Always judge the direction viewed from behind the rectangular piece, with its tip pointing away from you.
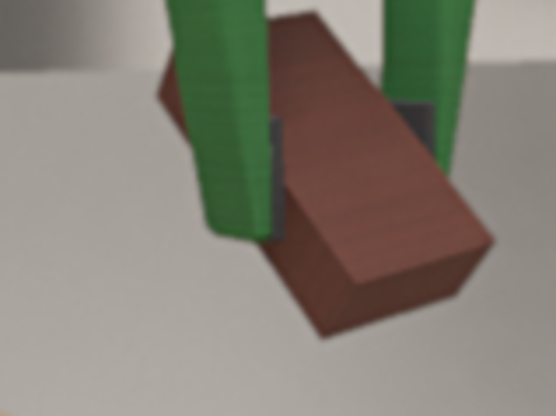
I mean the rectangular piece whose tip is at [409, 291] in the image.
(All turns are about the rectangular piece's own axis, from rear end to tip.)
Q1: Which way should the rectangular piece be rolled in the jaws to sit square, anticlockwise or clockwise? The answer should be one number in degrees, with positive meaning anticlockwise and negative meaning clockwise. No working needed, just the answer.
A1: 5
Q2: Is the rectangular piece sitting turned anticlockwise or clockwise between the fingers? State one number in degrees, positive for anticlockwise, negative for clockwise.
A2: -5
